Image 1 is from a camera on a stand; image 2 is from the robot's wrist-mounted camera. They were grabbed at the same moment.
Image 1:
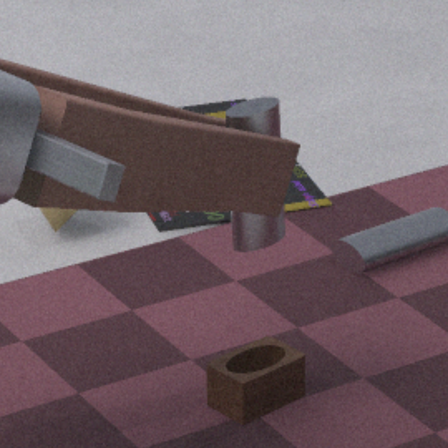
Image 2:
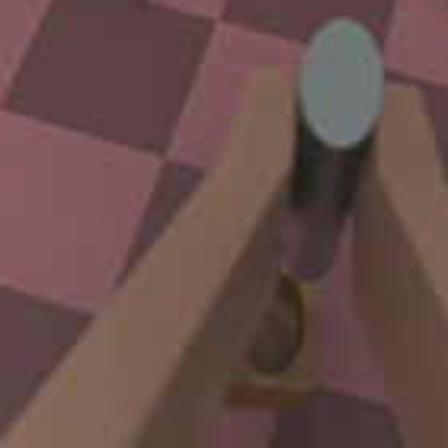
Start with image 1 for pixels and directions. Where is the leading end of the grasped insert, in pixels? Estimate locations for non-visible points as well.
[259, 240]
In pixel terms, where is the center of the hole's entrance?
[256, 359]
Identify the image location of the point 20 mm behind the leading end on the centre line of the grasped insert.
[255, 174]
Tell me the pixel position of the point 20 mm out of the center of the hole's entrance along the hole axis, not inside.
[255, 295]
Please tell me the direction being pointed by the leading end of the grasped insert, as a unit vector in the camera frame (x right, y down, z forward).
[0.01, 0.92, 0.40]
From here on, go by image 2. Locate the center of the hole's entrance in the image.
[272, 322]
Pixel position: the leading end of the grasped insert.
[309, 228]
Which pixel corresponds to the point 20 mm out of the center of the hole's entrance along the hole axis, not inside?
[285, 277]
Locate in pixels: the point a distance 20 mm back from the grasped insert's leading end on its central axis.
[324, 163]
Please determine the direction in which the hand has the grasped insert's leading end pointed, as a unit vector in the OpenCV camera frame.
[-0.01, 0.45, 0.89]
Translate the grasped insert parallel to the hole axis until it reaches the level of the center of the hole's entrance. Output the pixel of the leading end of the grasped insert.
[281, 322]
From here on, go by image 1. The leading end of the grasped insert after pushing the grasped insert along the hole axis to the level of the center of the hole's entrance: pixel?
[260, 360]
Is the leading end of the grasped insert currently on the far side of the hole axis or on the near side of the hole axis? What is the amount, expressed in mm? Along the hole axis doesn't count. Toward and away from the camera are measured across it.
1.0 mm to the near side
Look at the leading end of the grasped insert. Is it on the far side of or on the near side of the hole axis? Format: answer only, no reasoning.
near side
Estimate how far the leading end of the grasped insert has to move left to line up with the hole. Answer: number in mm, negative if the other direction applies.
1.2
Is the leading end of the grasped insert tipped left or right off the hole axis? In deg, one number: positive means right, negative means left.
2
